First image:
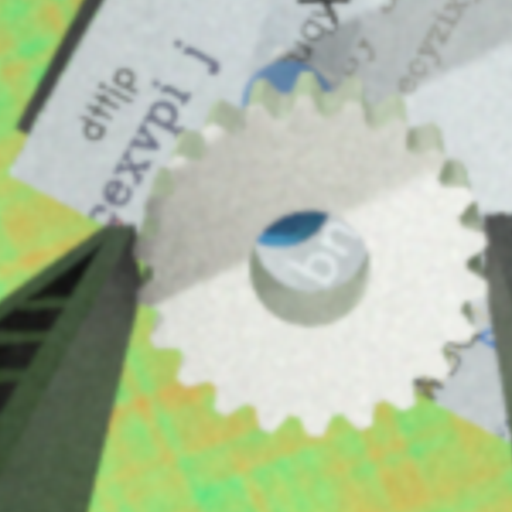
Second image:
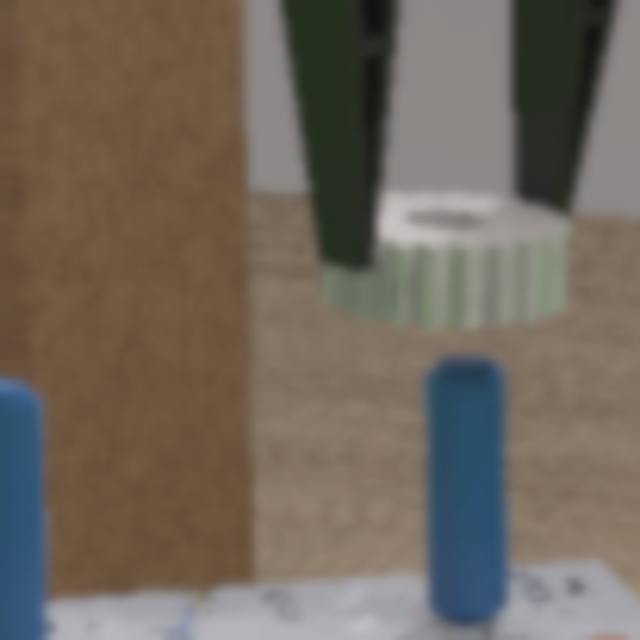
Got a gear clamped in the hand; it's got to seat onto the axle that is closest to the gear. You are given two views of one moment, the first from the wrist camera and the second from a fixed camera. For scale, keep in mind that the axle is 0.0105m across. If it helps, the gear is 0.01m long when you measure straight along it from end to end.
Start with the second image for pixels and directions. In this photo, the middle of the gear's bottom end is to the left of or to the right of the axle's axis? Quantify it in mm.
3 mm left

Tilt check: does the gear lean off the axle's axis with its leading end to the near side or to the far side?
far side

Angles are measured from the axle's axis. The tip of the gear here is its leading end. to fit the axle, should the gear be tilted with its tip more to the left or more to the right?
right

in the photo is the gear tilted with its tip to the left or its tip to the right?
left

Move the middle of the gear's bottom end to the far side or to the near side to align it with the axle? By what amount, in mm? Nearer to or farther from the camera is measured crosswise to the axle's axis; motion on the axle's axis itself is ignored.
2 mm to the far side

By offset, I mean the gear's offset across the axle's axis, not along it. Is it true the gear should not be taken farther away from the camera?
No
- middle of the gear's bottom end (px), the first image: (312, 235)
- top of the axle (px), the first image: (278, 203)
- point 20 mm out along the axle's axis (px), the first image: (269, 282)
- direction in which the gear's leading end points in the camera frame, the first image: [0.00, -0.21, 0.98]
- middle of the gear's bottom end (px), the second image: (443, 297)
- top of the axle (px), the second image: (465, 358)
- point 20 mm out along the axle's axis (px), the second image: (463, 202)
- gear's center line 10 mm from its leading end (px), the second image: (446, 219)
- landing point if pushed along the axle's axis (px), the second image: (444, 362)
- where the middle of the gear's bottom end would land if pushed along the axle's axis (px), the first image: (314, 204)

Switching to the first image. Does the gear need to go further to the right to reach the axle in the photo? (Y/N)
N

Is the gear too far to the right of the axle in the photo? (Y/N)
Y
